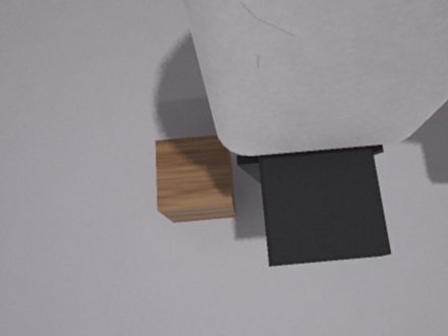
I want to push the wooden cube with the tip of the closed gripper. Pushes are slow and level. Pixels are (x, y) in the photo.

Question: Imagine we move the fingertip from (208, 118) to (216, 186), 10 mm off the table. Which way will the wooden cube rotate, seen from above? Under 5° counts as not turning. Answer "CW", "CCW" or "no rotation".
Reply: CW
